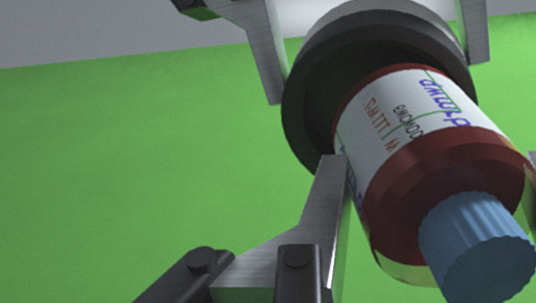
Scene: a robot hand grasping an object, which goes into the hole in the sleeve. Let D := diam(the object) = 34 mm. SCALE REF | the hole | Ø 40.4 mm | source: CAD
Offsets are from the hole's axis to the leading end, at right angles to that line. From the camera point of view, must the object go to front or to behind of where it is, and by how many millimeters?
To behind, 2 mm

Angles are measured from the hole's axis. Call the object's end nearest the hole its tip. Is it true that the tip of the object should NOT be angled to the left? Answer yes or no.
yes

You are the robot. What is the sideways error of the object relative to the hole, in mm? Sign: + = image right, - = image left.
+5 mm

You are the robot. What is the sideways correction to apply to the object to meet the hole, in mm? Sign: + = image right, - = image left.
-5 mm

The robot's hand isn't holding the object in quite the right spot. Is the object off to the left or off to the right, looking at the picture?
It's off to the right.
